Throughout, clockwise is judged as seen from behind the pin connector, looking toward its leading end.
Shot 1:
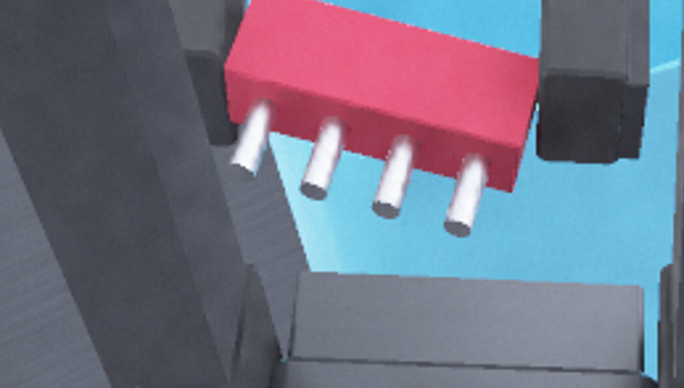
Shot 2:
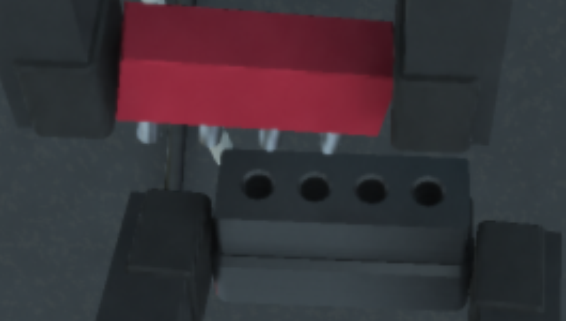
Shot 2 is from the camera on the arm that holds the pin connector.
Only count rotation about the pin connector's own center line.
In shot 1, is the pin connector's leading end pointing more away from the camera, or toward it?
Toward

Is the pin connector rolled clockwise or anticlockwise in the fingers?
Anticlockwise

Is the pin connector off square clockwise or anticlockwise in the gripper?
Anticlockwise
